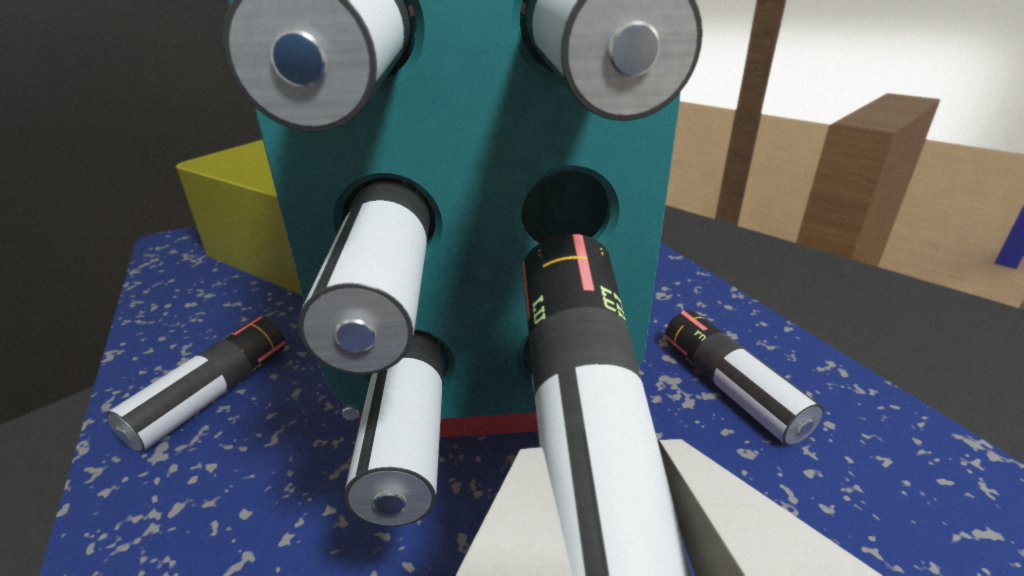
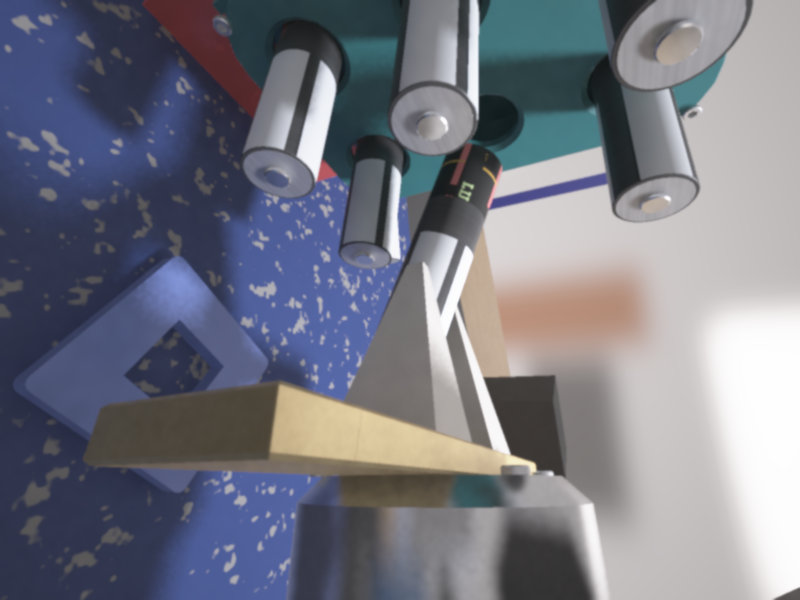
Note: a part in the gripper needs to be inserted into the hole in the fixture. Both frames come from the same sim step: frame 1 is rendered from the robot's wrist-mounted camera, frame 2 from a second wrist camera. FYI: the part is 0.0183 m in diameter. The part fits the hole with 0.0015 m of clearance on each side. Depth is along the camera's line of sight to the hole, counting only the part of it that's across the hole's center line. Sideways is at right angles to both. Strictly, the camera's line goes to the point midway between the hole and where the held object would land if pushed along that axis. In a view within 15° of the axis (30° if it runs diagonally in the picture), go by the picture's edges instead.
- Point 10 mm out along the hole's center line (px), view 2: [485, 149]
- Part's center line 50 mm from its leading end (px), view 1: [609, 510]
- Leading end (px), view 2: [473, 163]
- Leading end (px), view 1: [565, 265]
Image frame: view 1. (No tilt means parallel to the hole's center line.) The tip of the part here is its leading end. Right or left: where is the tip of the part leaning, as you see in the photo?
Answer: right
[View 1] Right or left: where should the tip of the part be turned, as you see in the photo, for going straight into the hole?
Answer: left
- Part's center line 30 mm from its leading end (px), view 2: [442, 246]
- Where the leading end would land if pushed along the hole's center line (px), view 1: [553, 229]
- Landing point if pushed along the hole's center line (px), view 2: [473, 122]
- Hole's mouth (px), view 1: [567, 216]
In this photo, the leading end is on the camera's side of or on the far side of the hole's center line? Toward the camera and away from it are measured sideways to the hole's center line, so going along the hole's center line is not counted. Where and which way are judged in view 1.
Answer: Far side
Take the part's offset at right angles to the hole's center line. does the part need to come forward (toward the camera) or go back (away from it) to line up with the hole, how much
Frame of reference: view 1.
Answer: forward, 1.9 mm
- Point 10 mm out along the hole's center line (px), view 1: [574, 235]
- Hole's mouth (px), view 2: [485, 126]
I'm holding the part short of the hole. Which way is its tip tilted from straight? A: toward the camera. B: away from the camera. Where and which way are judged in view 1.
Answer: A
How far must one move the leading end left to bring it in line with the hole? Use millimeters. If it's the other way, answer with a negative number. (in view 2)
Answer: -3.9
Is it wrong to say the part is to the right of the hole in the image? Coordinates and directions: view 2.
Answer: Yes
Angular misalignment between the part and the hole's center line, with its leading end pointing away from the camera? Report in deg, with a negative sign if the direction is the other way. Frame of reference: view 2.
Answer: -4
